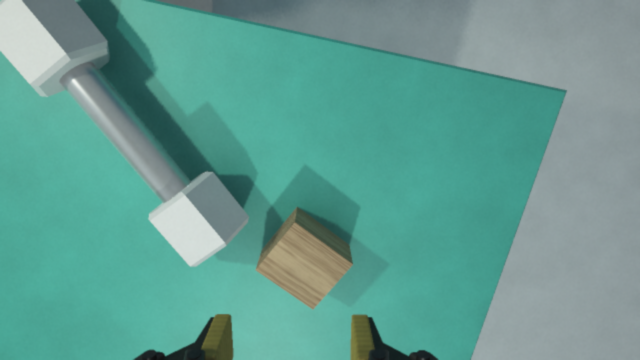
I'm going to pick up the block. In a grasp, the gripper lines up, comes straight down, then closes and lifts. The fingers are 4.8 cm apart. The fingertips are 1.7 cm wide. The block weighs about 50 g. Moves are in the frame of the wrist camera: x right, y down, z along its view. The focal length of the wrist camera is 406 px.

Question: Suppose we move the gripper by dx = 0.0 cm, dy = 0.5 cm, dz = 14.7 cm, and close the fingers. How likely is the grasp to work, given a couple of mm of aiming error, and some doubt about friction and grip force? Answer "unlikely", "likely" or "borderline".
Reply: unlikely
